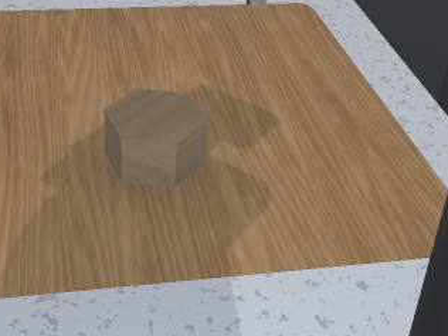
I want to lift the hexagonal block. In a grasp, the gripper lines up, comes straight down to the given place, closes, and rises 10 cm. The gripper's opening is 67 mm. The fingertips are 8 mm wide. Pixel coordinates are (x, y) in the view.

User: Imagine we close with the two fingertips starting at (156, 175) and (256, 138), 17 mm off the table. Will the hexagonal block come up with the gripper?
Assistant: No.
